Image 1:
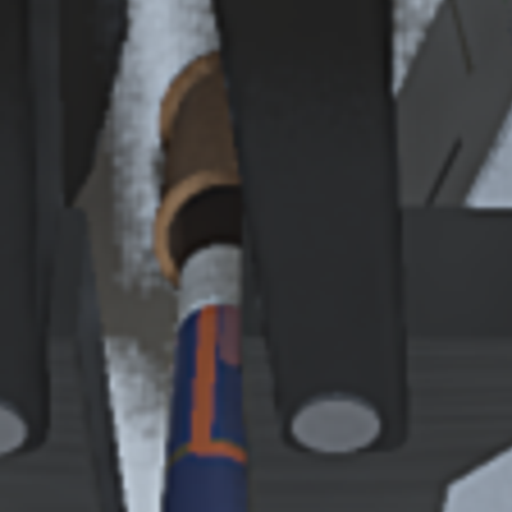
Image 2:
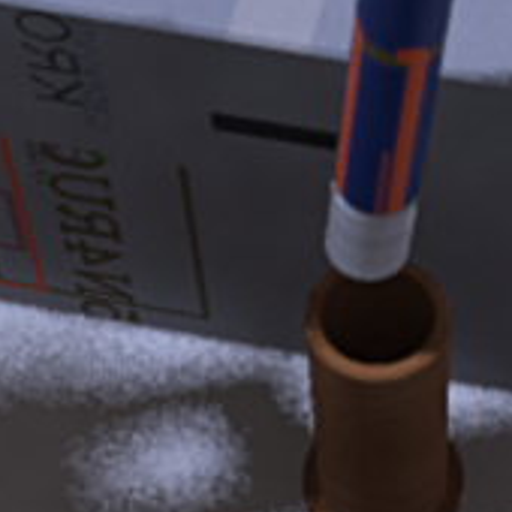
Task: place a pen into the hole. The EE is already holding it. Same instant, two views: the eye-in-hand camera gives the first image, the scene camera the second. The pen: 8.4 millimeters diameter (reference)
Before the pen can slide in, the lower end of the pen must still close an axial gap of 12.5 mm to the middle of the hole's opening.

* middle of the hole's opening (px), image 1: (227, 240)
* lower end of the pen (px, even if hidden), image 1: (223, 279)
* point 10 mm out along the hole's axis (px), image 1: (223, 278)
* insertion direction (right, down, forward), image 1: [0.00, -0.60, 0.80]
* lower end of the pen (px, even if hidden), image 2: (366, 251)
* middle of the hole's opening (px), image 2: (377, 316)
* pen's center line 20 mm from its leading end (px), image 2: (385, 128)
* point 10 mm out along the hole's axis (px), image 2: (375, 264)
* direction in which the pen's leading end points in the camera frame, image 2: [-0.10, 0.50, 0.86]
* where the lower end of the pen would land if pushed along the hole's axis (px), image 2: (368, 316)
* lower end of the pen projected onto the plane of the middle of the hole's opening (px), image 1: (228, 232)

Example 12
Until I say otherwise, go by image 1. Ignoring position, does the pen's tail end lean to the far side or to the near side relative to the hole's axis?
far side

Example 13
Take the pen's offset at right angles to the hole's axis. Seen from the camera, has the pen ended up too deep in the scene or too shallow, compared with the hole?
Too shallow

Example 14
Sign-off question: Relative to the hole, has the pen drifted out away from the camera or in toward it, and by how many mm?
In toward the camera, 0.9 mm
